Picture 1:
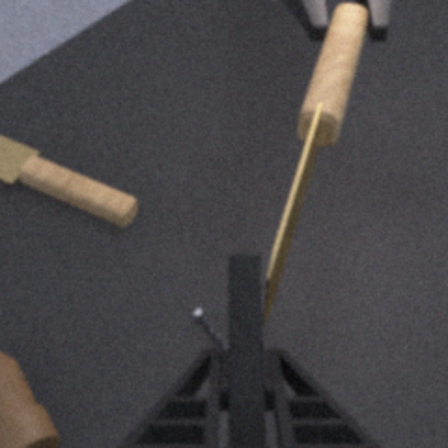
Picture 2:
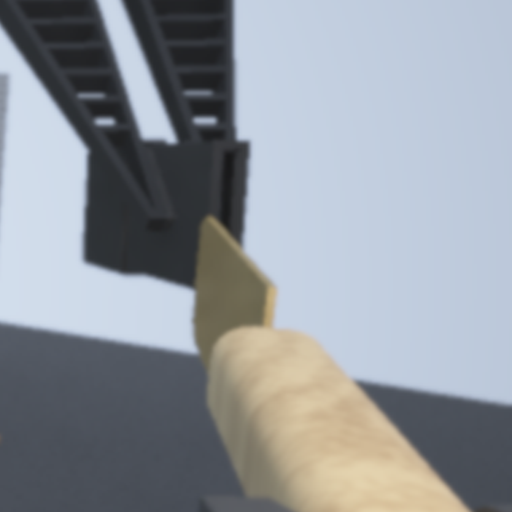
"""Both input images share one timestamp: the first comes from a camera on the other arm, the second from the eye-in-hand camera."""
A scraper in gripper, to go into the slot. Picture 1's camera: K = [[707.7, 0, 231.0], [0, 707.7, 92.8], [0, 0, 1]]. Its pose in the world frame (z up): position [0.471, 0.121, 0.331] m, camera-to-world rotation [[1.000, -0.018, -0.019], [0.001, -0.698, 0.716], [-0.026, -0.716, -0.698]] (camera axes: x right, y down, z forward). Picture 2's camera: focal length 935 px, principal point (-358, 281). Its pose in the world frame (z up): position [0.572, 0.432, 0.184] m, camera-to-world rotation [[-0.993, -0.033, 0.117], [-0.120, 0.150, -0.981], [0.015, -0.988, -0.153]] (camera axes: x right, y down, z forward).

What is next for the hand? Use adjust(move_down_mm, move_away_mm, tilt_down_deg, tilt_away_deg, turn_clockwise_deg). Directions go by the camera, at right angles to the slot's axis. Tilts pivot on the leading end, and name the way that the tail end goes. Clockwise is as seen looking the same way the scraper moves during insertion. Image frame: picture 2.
adjust(-12.6, 3.9, -9, 15, 0)
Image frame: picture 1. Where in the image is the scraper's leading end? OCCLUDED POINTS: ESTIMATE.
(266, 302)
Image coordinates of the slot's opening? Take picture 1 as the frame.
(243, 289)
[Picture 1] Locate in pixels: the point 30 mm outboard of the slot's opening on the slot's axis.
(242, 194)
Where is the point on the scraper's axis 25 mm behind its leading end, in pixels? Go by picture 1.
(286, 233)
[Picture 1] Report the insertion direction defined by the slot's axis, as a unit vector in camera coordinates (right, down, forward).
[0.00, 0.71, -0.70]
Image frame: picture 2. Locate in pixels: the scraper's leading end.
(198, 272)
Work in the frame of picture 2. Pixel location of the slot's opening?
(227, 218)
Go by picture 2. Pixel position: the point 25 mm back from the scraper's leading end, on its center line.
(215, 300)
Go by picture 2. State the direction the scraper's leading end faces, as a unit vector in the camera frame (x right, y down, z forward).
[0.40, -0.22, 0.89]
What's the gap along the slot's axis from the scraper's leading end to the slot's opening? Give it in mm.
2 mm
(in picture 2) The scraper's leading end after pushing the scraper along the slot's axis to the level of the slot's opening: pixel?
(193, 271)
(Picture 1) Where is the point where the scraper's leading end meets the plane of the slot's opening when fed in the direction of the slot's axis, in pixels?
(266, 311)
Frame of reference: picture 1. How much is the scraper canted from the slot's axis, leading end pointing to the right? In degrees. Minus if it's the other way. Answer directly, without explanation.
-16
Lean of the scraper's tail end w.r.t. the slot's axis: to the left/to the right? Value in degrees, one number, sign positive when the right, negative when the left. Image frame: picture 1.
+16
